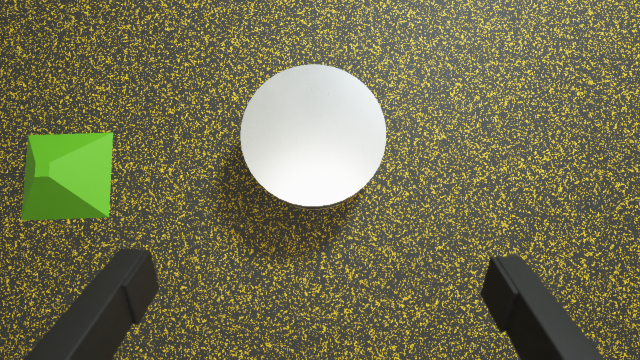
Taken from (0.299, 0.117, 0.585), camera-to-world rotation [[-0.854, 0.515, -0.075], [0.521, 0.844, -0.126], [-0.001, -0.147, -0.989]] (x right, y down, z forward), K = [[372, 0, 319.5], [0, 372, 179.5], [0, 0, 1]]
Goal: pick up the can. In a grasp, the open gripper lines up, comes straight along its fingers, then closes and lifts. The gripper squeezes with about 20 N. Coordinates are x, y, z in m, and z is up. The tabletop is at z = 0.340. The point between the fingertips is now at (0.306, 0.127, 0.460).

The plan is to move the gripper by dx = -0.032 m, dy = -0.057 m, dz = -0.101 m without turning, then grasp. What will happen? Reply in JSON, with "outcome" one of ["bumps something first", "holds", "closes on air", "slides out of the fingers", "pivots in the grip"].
{"outcome": "holds"}

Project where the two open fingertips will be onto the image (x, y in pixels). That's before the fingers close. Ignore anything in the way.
(229, 146) and (402, 149)

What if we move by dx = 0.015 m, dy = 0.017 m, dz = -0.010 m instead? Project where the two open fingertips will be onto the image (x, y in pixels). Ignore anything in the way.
(152, 333) and (464, 340)
